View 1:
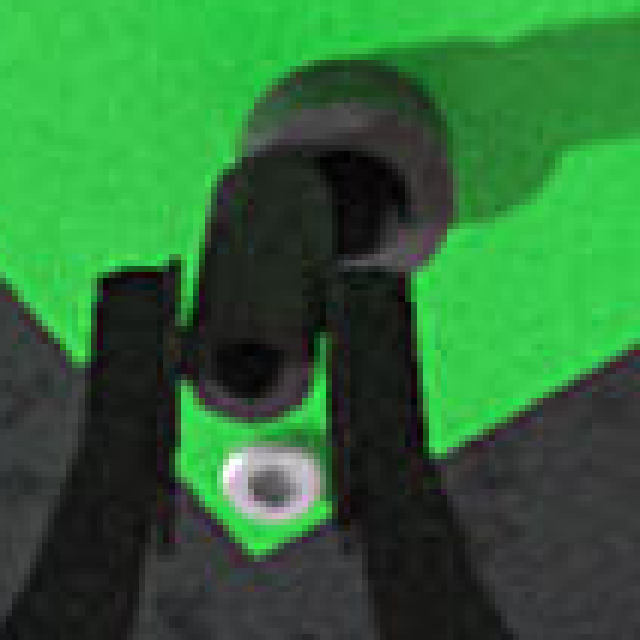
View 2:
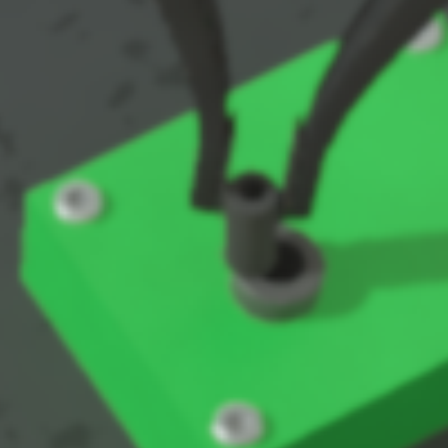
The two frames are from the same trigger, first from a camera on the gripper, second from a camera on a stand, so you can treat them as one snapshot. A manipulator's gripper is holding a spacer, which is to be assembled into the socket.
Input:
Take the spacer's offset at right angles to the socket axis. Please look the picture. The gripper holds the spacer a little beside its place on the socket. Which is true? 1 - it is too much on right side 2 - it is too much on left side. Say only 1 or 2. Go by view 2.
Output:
2
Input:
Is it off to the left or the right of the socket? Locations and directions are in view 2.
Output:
left
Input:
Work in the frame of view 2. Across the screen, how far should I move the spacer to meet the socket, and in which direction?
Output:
4.6 mm to the right
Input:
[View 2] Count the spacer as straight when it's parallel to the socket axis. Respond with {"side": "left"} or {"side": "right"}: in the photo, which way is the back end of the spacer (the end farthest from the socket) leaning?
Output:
{"side": "left"}
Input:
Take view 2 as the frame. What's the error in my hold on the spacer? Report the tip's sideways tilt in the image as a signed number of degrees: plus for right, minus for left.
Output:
4°
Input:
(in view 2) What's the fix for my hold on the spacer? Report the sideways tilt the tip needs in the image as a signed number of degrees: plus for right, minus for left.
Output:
-4°
